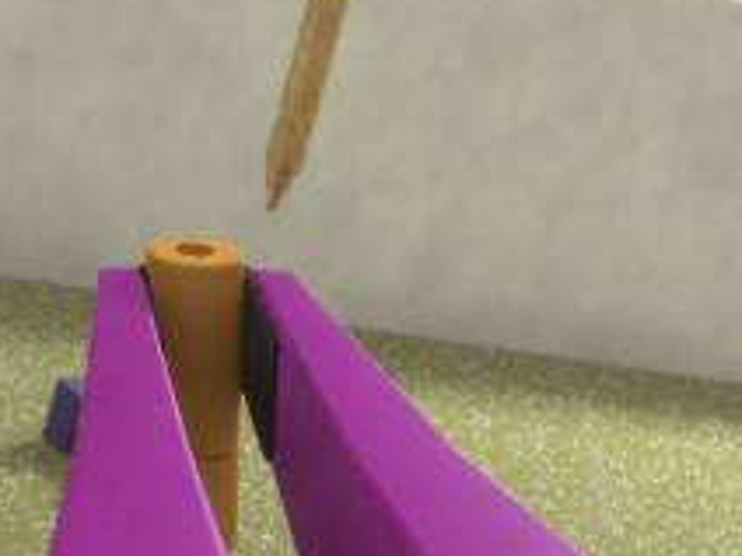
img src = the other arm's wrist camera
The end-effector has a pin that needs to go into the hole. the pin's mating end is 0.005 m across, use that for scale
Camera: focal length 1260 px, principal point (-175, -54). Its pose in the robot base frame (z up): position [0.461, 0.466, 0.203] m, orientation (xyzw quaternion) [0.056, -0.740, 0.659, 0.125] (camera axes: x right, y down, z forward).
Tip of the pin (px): (270, 211)
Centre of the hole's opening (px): (194, 249)
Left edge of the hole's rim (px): (174, 248)
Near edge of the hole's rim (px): (194, 256)
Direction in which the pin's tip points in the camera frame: [-0.23, 0.97, 0.08]
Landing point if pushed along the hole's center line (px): (269, 253)

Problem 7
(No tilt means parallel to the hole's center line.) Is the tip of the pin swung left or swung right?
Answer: It's swung left.

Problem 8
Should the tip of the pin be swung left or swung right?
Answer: It should be swung right.

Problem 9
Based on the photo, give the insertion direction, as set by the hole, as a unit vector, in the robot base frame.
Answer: [-0.27, 0.03, -0.96]

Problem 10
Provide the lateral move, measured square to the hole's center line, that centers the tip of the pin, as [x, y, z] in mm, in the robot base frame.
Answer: [9.3, -2.9, -2.7]

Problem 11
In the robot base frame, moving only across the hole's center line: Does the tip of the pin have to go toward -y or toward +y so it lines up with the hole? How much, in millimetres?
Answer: 3 mm -y

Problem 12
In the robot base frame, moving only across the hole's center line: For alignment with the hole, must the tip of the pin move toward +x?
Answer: Yes

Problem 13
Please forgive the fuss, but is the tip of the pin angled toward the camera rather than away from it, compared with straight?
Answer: Yes

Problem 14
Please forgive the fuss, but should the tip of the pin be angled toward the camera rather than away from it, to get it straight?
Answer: No

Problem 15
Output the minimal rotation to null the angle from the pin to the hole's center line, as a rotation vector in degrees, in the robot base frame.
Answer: [0, 15, 0]
